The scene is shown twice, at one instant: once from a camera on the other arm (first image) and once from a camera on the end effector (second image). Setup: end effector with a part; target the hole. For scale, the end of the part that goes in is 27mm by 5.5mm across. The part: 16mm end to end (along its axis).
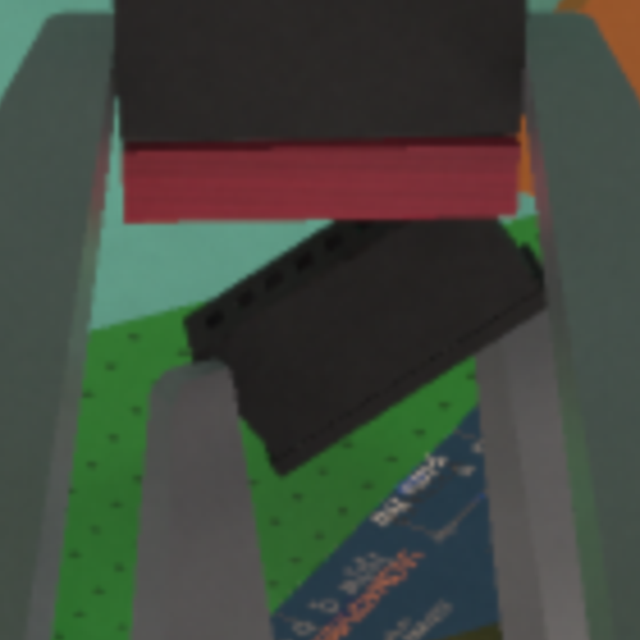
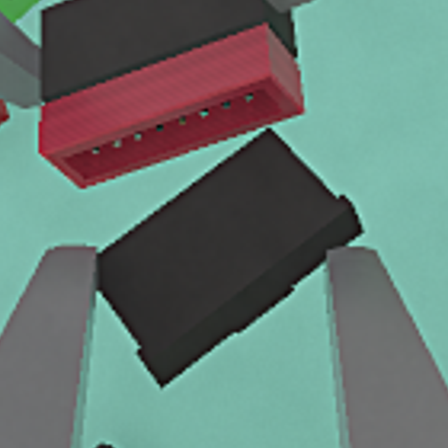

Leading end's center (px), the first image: x=319, y=251
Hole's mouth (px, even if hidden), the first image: x=319, y=183
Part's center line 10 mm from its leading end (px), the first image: x=377, y=324
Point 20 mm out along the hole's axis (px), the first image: x=320, y=370
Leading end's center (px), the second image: x=182, y=206
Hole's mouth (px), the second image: x=171, y=135
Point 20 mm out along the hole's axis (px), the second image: x=179, y=285
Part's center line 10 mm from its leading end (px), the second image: x=228, y=261
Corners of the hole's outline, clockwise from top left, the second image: x=61, y=158, x=263, y=88, x=284, y=112, x=85, y=180
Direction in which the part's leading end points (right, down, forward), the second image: [-0.54, -0.52, 0.66]
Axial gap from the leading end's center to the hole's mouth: 9 mm
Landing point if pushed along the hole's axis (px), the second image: x=179, y=143
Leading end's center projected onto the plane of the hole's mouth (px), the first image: x=319, y=167
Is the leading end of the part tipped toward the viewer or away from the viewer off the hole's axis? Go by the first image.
Toward
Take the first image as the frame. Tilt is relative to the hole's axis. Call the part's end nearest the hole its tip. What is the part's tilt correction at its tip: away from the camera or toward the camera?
The tip needs 4.5° away from the camera.
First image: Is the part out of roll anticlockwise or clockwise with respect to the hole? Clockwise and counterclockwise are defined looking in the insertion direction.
Clockwise
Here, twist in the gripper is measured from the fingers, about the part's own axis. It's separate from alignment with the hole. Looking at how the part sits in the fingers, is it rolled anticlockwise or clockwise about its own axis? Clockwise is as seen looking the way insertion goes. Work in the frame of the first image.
Anticlockwise
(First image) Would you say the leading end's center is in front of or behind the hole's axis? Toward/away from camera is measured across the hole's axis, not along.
Behind
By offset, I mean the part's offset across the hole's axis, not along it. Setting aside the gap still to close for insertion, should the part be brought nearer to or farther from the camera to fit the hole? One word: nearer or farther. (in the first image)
nearer
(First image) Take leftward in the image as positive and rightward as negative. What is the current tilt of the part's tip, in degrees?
30.2°
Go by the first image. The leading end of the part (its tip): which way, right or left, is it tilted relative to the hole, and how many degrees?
Left, 30.2°
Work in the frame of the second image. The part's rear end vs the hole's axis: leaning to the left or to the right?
Right
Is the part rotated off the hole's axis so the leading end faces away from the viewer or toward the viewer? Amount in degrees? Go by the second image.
11.4° away
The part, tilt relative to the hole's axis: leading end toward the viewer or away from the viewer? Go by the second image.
Away
